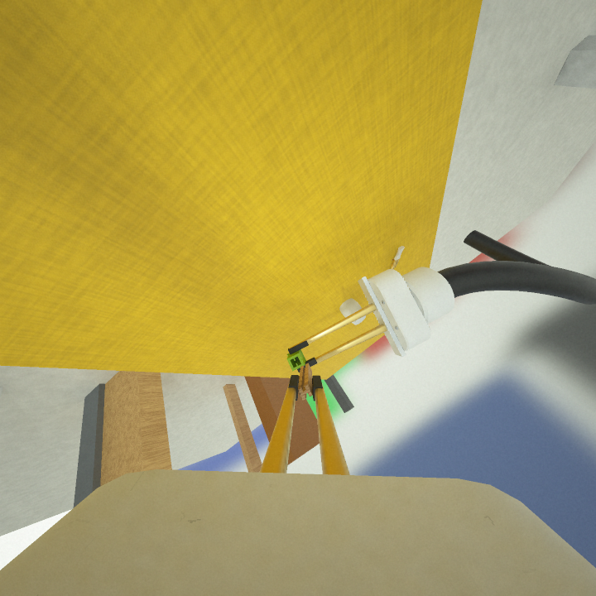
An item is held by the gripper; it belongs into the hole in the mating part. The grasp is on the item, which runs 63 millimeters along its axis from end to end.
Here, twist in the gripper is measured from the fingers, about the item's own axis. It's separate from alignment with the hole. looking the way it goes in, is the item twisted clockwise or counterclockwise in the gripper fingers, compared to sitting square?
counterclockwise
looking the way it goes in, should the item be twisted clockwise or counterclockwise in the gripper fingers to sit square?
clockwise
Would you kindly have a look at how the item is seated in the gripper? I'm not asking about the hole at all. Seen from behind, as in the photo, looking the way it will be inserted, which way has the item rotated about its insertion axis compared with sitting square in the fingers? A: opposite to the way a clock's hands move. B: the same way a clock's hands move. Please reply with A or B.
A
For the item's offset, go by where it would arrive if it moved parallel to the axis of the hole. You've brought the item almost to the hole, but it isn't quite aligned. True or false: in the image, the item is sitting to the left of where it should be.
False
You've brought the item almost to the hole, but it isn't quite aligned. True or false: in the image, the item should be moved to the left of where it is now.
True
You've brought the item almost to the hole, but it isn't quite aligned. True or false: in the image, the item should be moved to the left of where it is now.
True
